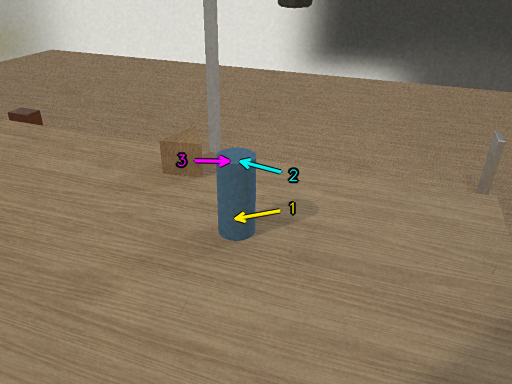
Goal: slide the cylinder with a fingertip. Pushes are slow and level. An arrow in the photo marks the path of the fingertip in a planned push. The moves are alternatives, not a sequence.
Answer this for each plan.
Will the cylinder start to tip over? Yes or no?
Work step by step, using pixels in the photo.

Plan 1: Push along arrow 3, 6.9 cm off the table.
Center of mass: [236, 194]
Path: [195, 160] to [228, 161]
The push is 6.9 cm up, and the edge of the base is 1.7 cm past the center of mass.
Tipping takes table friction over about 0.2, and most tables have more.
Answer: Yes

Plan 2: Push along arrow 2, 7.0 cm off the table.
Center of mass: [236, 194]
Path: [280, 171] to [241, 161]
The push is 7.0 cm up, and the edge of the base is 1.7 cm past the center of mass.
Tipping takes table friction over about 0.2, and most tables have more.
Answer: Yes
